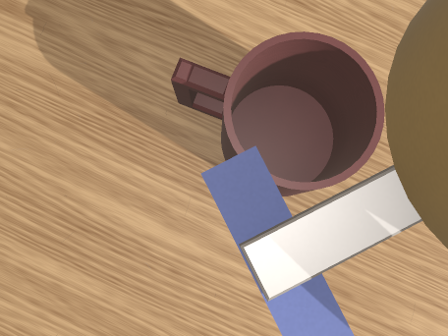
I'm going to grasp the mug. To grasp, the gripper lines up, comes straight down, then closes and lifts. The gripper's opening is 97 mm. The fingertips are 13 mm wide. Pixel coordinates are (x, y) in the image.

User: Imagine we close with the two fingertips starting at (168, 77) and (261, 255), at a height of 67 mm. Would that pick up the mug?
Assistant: No.
